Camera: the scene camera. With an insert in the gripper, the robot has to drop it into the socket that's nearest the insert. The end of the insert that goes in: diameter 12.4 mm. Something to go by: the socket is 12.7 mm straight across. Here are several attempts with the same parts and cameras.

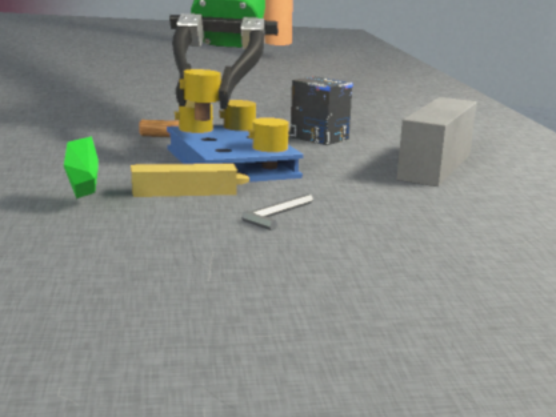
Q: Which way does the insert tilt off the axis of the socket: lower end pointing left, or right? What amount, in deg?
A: 1° left
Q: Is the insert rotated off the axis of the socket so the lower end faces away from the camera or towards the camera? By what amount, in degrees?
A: 0°
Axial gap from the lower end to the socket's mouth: 15.4 mm

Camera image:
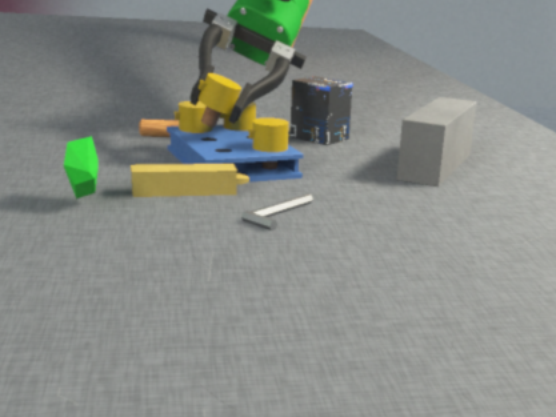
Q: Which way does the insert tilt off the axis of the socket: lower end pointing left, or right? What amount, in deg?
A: 21° left
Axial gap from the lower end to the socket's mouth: 12.8 mm

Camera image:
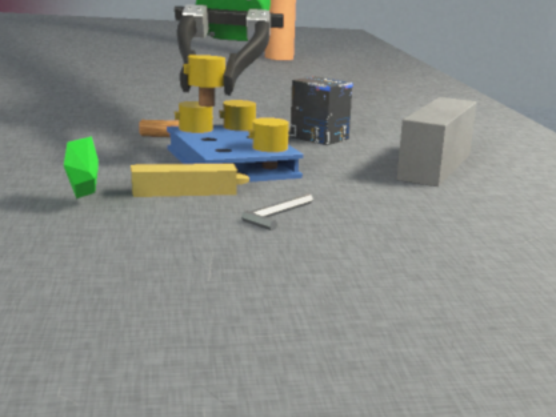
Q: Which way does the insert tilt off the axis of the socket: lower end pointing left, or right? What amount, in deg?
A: 1° left
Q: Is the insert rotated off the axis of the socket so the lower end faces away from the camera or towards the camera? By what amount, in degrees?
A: 3° towards
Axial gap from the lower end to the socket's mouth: 27.7 mm

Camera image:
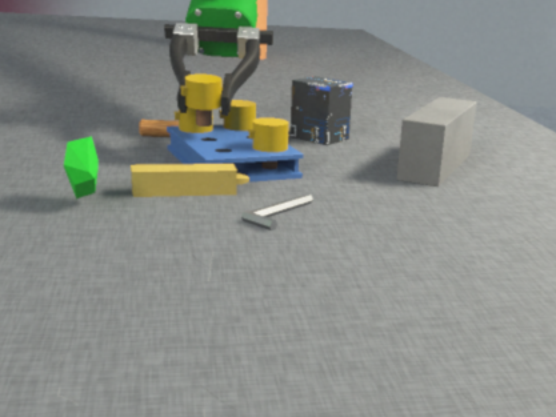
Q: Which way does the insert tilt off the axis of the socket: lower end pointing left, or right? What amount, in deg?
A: 0°
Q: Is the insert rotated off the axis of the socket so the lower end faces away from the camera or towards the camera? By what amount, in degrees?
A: 4° away
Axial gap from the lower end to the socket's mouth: 11.5 mm
